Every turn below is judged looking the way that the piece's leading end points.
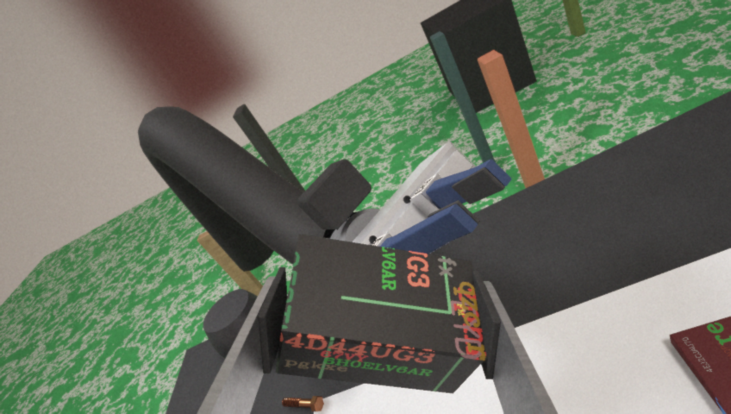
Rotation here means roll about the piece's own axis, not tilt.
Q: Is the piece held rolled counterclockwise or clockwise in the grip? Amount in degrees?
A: Clockwise, 12°
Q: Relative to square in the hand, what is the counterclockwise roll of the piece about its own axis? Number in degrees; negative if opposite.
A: -12
